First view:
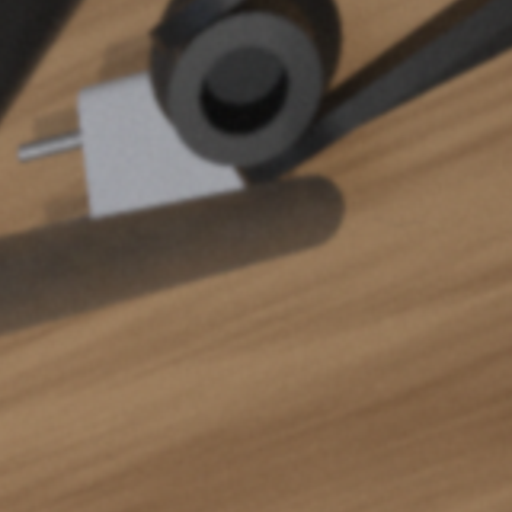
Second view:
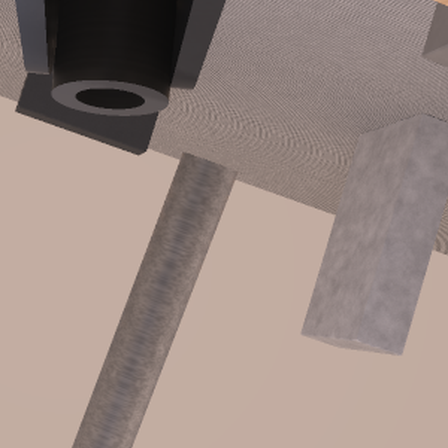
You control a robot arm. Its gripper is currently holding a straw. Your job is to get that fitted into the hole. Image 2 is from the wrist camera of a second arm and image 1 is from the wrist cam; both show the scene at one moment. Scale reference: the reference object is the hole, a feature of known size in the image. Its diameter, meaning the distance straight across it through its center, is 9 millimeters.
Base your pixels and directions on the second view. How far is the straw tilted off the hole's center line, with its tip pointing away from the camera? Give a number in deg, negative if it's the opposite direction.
-12
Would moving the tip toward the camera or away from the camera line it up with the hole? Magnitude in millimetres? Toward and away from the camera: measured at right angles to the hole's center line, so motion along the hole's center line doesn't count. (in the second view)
Toward, 1.4 mm
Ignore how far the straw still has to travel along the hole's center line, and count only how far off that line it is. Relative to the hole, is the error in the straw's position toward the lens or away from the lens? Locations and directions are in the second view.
Away from the lens
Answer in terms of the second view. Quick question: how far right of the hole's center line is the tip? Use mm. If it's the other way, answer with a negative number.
13.5
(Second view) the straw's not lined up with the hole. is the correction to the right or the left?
to the left
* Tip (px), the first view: (307, 212)
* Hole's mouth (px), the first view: (243, 91)
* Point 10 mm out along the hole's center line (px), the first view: (243, 102)
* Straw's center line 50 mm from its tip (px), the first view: (122, 256)
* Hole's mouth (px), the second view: (109, 99)
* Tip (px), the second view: (210, 162)
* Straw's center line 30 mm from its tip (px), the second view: (129, 375)
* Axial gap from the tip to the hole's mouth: 7.0 mm
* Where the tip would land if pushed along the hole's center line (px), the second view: (214, 109)
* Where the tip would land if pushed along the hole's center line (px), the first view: (306, 201)
